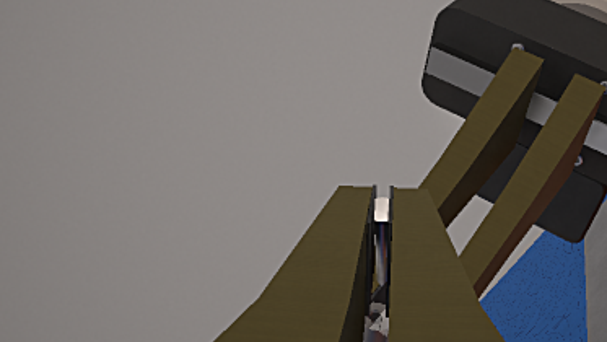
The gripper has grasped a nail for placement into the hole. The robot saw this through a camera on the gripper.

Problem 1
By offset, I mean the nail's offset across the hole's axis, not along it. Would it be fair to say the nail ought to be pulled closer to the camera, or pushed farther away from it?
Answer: pulled

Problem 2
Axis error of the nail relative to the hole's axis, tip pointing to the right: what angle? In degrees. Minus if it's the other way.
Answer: 5

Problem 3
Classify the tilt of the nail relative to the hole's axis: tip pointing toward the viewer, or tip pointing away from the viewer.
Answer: away
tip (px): (381, 285)
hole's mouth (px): (376, 316)
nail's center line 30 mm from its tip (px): (381, 212)
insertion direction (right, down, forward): [-0.18, 0.79, 0.59]
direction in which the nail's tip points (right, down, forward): [-0.06, 0.63, 0.77]
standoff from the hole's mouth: 8.3 mm
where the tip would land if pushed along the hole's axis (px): (376, 308)
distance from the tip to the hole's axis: 2.2 mm
